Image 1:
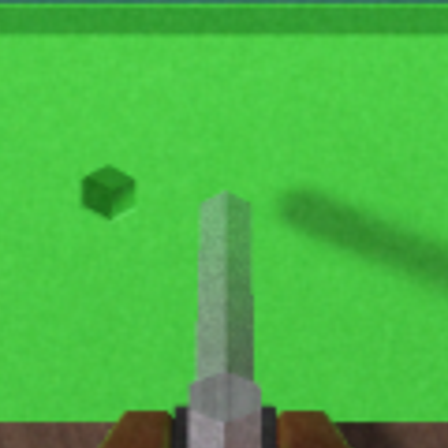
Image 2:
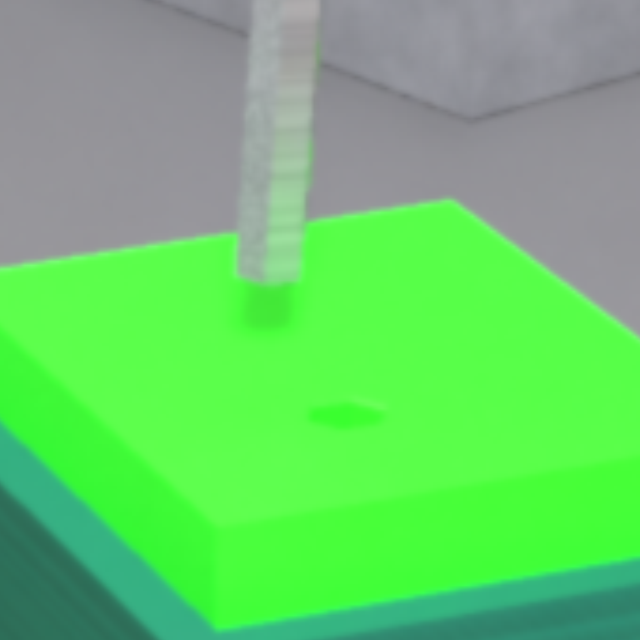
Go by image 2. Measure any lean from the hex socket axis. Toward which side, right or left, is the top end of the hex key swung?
right
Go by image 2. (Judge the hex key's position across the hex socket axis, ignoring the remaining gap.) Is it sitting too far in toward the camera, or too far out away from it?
Too far out away from it
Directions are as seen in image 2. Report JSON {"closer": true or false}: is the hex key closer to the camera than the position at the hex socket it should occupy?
{"closer": false}
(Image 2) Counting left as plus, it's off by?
6.9 mm
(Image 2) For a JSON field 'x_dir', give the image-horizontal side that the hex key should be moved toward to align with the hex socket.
right
